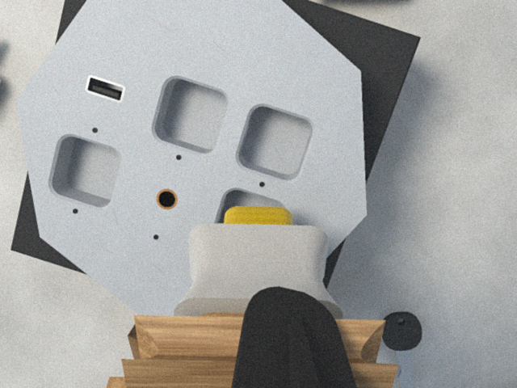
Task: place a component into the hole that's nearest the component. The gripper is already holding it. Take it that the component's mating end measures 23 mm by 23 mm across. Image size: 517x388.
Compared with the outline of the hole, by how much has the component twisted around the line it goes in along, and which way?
Anticlockwise, 16°.

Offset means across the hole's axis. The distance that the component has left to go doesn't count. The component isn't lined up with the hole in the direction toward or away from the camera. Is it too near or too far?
Too near

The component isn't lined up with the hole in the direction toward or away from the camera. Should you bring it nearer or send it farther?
Farther

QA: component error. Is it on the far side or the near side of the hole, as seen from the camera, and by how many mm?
Near side, 1.9 mm

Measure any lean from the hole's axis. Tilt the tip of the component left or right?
Right

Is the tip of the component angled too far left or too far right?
Too far left

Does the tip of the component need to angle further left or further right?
Further right

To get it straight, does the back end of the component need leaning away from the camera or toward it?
Toward the camera

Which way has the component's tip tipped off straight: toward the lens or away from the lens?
Toward the lens, by 19°.

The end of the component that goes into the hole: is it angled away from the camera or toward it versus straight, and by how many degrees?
Toward the camera, 19°

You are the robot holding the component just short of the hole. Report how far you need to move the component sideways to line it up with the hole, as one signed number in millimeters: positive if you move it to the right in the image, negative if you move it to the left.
-3.8 mm

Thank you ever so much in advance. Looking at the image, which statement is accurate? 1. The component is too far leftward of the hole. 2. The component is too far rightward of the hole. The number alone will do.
2
